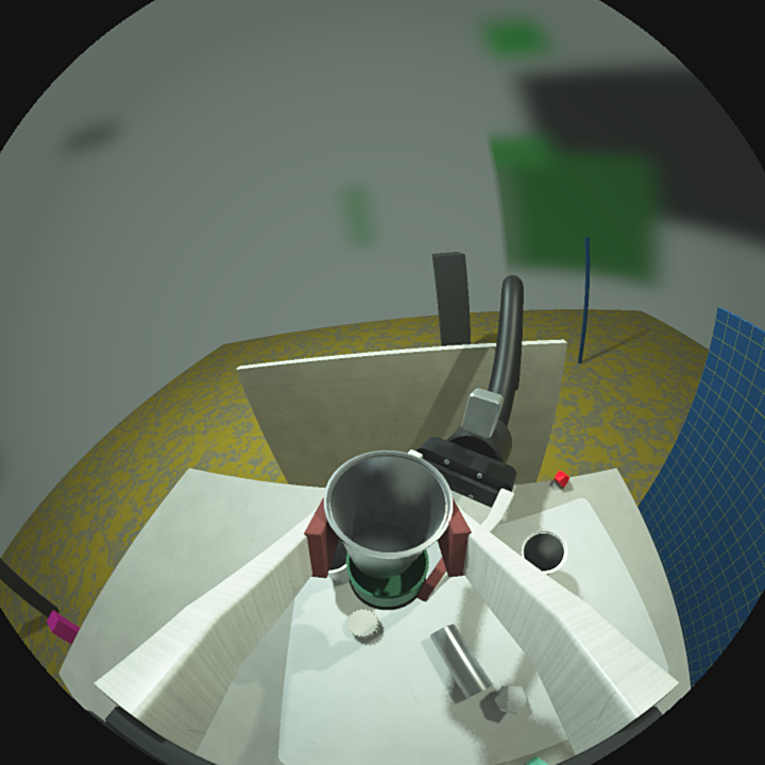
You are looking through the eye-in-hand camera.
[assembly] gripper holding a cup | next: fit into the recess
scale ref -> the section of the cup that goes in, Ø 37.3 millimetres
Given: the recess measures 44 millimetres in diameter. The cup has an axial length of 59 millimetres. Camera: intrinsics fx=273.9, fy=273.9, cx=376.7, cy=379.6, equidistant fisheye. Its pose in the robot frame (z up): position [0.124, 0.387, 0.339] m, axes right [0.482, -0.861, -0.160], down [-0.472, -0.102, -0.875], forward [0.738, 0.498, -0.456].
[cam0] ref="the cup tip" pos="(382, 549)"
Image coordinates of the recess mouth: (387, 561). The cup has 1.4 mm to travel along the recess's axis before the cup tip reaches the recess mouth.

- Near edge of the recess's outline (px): (388, 596)
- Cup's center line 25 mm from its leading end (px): (384, 531)
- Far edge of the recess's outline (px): (386, 528)
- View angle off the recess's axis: 20 degrees
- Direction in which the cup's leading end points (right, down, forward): [-0.03, 0.84, 0.55]
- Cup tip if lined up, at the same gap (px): (387, 560)
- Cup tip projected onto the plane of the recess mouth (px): (382, 550)
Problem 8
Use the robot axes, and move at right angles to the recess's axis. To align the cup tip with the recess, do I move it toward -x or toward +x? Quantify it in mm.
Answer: 5 mm -x
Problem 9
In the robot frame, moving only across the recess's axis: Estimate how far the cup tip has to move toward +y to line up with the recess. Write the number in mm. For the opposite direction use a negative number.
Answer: -6
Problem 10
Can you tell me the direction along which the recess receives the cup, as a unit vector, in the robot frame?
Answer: [0.00, 0.15, -0.99]
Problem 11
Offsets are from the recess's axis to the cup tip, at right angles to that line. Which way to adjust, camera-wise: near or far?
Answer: Near.
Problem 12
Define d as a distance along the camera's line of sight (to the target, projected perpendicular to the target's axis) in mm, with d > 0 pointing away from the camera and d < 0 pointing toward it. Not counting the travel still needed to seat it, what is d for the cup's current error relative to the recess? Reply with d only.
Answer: 7
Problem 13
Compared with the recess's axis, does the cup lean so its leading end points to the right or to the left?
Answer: Left
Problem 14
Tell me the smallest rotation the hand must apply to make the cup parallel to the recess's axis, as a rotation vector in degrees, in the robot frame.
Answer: [-4, -1, 0]
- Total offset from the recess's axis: 8 mm
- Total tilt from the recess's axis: 4 degrees
